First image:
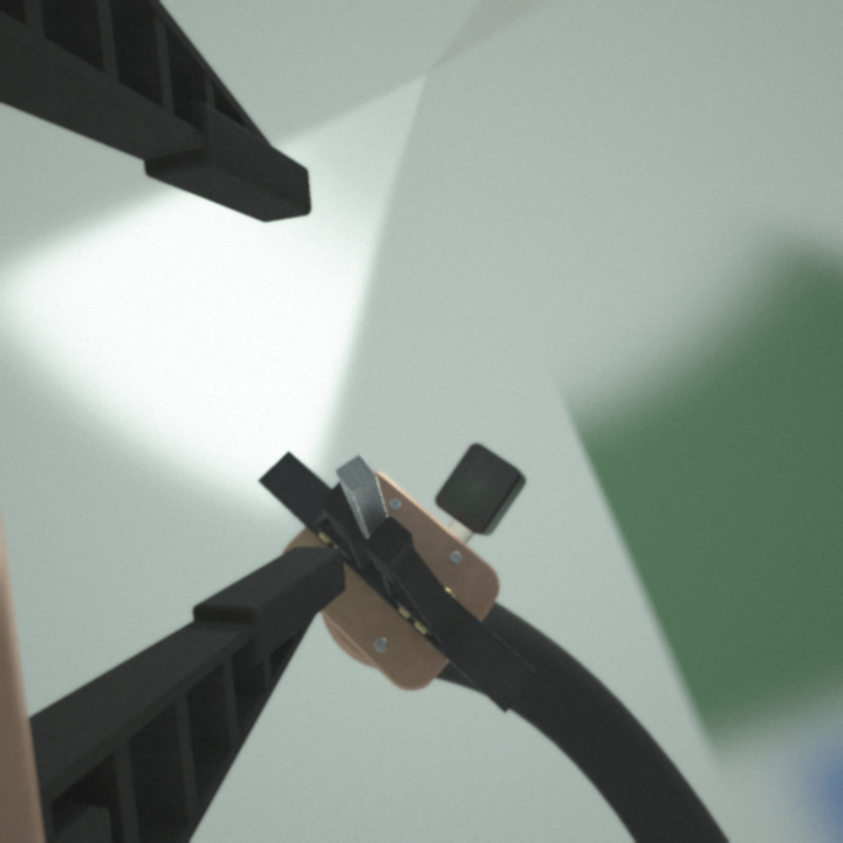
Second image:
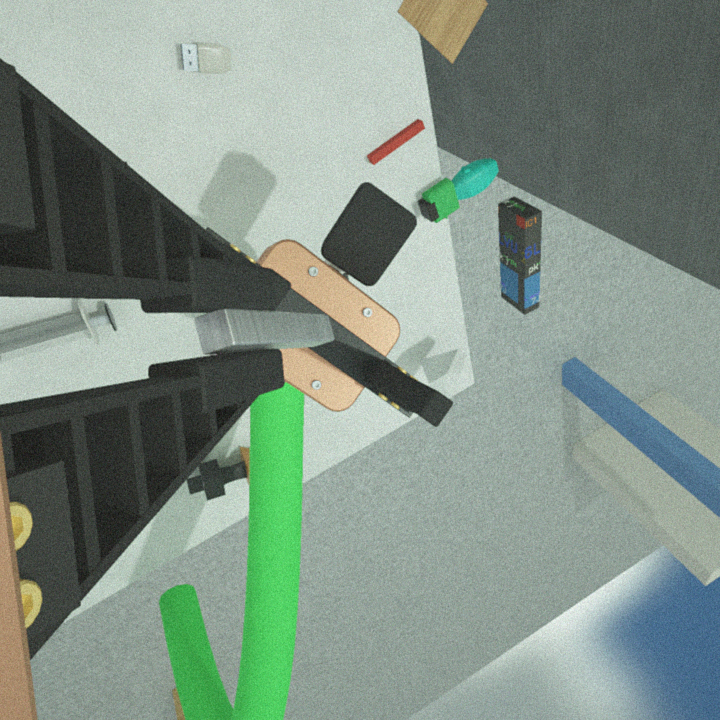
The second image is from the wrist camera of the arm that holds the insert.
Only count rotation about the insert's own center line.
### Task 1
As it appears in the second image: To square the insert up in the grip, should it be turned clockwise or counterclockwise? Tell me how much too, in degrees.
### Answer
13° clockwise

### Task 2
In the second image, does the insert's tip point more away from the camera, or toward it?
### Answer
Away
